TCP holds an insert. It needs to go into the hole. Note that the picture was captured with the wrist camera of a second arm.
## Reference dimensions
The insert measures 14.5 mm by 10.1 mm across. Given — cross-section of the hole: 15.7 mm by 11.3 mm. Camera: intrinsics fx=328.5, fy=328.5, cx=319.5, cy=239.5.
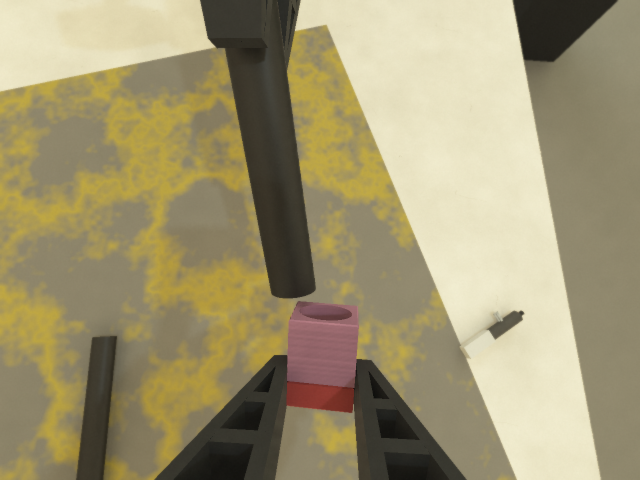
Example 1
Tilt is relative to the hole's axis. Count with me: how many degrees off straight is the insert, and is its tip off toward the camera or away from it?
10 degrees, away from the camera.
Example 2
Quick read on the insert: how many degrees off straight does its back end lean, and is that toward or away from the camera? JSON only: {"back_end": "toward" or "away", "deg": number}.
{"back_end": "toward", "deg": 10}
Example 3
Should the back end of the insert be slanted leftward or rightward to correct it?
It should be slanted rightward.
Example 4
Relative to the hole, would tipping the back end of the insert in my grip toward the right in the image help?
Yes
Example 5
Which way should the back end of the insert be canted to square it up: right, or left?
It should be canted right.
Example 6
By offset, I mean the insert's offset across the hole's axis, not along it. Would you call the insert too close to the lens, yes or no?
No
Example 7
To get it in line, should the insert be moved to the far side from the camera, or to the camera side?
To the camera side, 7.8 mm.
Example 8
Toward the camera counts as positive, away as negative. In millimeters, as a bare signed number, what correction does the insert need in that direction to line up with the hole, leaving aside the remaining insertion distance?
7.8
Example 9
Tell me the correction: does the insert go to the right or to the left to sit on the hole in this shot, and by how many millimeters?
To the right, 10.2 millimeters
